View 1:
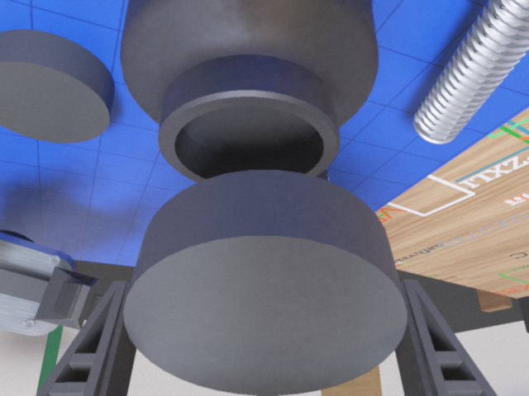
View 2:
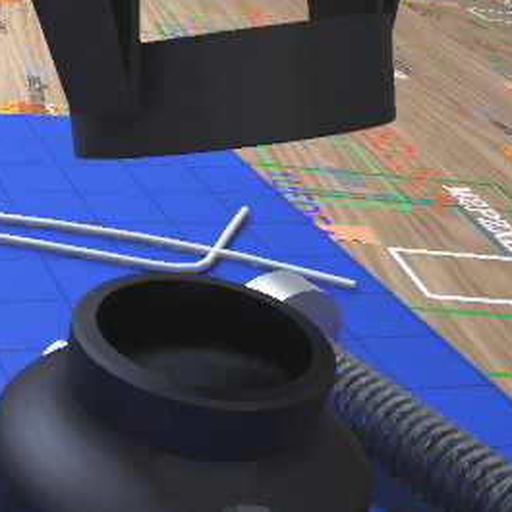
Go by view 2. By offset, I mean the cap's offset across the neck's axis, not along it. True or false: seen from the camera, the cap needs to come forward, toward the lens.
True
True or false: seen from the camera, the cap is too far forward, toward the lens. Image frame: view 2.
False
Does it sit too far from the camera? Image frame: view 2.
Yes.
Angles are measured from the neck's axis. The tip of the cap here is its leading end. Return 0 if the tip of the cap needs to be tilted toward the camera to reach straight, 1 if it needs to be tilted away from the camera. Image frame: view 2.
1
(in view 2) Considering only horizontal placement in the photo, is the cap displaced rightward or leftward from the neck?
It's displaced leftward.
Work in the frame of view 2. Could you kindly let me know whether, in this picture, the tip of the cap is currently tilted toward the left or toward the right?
The tip is tilted toward the right.
